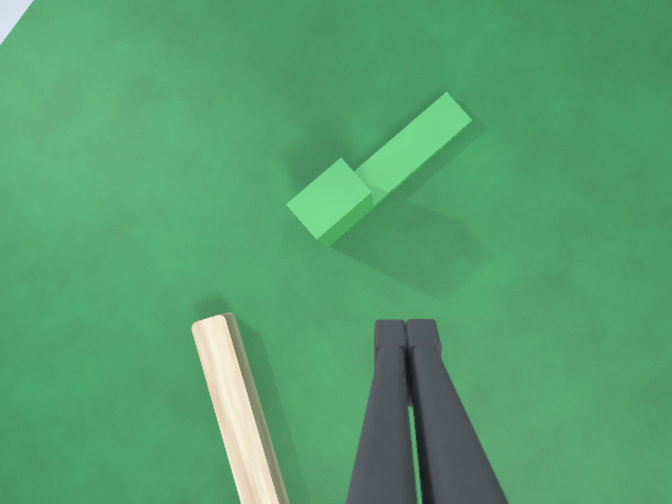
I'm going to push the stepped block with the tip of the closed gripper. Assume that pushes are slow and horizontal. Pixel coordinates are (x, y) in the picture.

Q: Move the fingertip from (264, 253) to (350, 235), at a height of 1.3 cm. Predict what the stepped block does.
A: It slides, and turns counterclockwise by about 20° (seen from above).
